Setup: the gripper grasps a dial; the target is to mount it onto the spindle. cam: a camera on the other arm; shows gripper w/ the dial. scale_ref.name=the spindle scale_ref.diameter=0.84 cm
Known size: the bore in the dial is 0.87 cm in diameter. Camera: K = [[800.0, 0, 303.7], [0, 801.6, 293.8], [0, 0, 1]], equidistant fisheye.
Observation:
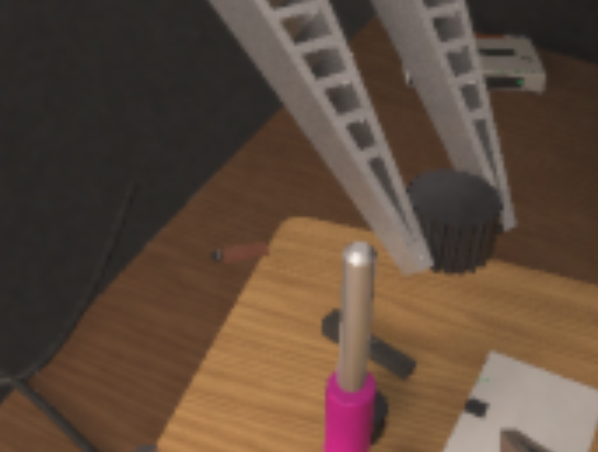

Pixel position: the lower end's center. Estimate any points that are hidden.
[447, 244]
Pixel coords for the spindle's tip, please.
[360, 247]
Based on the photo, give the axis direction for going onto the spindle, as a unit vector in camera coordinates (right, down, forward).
[0.00, 0.71, 0.71]
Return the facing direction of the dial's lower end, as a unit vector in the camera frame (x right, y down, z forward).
[-0.02, 0.72, 0.69]
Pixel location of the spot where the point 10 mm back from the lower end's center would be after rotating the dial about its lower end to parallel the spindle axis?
[451, 212]
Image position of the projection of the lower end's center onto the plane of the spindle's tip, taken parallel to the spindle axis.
[446, 245]
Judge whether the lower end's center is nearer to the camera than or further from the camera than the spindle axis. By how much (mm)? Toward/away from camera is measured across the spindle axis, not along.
5 mm further
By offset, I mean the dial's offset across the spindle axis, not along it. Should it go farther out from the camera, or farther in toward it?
Farther in toward the camera, 5 mm.
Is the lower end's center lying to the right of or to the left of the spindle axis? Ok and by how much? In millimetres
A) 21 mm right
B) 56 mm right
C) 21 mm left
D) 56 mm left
A
